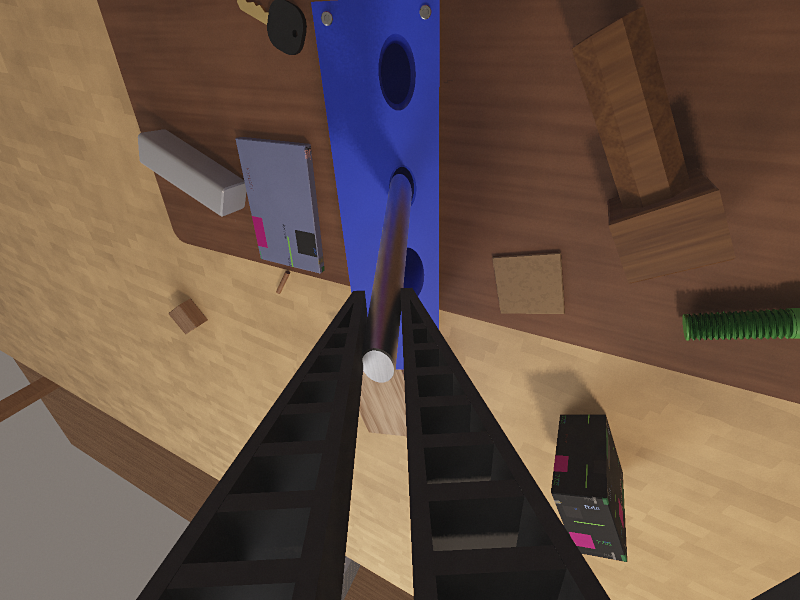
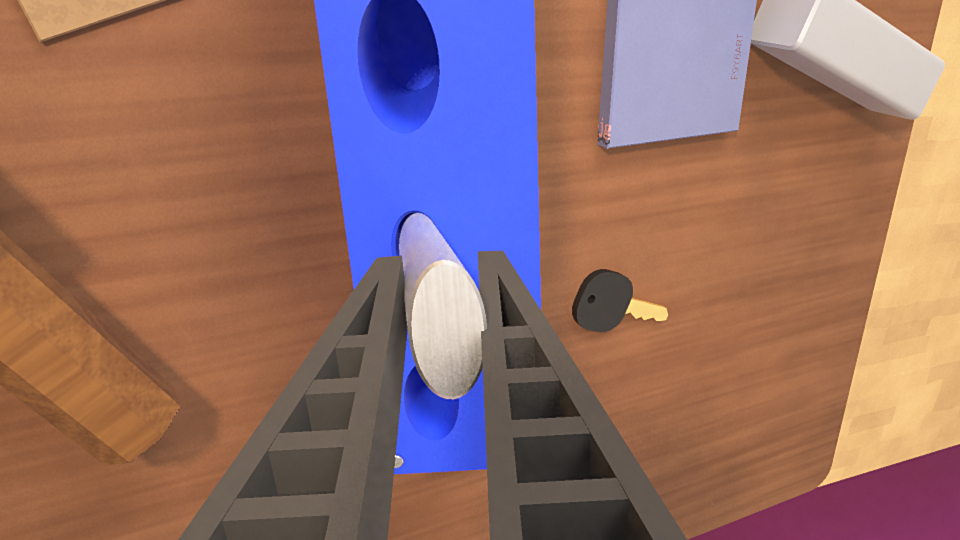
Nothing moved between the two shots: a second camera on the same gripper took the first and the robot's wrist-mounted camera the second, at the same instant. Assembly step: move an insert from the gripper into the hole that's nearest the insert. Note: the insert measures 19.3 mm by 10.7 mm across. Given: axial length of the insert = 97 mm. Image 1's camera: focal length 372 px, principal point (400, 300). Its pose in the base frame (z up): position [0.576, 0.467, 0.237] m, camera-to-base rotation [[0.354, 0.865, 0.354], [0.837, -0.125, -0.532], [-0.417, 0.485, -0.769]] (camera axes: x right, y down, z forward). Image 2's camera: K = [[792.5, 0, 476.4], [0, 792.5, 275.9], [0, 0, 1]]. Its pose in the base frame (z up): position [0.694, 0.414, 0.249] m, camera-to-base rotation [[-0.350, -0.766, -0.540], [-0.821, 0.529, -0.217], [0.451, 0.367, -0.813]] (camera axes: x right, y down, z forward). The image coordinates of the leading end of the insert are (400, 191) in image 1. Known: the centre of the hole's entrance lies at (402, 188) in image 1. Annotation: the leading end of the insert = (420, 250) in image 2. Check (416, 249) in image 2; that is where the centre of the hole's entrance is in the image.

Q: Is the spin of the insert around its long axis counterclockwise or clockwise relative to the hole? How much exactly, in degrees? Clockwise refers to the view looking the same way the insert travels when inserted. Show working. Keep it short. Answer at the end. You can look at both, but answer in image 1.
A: Across its tip, its midline runs from (390, 191) to (410, 191)
Matched to the hole, that would run from (390, 191) to (410, 191)
So it's rolled about 0°
So: 0 degrees
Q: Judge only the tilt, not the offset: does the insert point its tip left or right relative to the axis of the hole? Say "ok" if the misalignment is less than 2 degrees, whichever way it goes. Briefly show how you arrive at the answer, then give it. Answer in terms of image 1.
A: Tip at (400, 191)
50 mm back along its center line: (391, 262)
If it were straight, that would be at (403, 227)
The difference has a component of 12.3 px left
At about 2.65 px/mm, that's 12.3 / 2.65 = 4.6 mm
Its tail end leans asin(4.6 / 50) = 5° that way, so its tip points right
So: Right
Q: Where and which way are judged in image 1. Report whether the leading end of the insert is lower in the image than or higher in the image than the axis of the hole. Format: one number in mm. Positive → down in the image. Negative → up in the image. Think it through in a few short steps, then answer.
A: Tip at (400, 191), hole at (402, 188)
Gap along the axis ≈ 2.9 mm
Pushed straight in, it lands at (400, 190)
Its miss has a component of 1.9 px down in the image
Scale that way ≈ 2.08 px/mm
Offset = 1.9 / 2.08 = 0.9 mm
So: 0.9
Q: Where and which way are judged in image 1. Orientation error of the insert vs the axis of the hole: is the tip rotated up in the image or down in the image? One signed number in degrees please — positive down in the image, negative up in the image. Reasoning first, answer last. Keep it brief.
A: Tip at (400, 191)
50 mm back along its center line: (391, 262)
If it were straight, that would be at (403, 227)
The difference has a component of 37.0 px down in the image
At about 2.47 px/mm, that's 37.0 / 2.47 = 15.0 mm
Its tail end leans asin(15.0 / 50) = 17° that way, so its tip points up in the image
So: -17
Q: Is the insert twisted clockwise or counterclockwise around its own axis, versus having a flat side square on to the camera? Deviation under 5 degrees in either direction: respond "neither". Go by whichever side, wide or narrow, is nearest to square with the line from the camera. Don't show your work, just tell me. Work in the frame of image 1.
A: Counterclockwise
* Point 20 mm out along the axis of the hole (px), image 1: (404, 199)
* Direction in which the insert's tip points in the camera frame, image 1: [0.07, -0.74, 0.66]
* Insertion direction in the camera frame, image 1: [-0.02, -0.51, 0.86]
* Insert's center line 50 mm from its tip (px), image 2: (430, 279)
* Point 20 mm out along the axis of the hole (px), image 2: (412, 283)
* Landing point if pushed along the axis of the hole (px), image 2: (420, 246)
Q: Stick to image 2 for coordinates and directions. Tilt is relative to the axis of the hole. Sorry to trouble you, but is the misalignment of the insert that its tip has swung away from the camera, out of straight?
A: Yes
